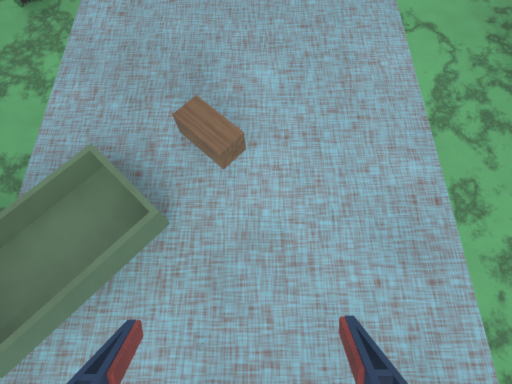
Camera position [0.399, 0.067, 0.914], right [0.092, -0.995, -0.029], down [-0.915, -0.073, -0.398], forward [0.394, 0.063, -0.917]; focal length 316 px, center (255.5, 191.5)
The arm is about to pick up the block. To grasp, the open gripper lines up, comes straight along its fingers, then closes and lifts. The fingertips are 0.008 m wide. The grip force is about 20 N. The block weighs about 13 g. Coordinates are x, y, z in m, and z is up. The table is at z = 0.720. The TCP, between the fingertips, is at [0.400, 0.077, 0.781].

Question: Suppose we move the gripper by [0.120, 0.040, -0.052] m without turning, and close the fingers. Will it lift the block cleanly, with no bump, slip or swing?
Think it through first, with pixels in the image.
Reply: Open fingertips: [153, 136] and [262, 133]
Their height above the table: 0.009 m
Way in: clear.
The fingers overlap it by 0.019 m from their tips.
Width at the pads: 0.038 m
Once gripped, the pads press on it about 5° from head-on.
Weight: about 13 g
Center of mass: [210, 132]
The pads can hold that.
Answer: Yes.

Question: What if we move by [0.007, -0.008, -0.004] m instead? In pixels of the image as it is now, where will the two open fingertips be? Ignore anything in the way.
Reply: [169, 310] and [356, 306]

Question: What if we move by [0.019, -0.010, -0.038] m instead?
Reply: [196, 291] and [342, 288]

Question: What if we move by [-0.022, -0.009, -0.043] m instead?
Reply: [181, 378] and [338, 376]

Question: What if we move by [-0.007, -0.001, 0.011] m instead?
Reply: [130, 349] and [349, 346]

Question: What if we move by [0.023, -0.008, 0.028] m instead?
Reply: [151, 256] and [380, 251]

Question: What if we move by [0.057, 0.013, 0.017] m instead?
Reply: [130, 174] and [314, 169]
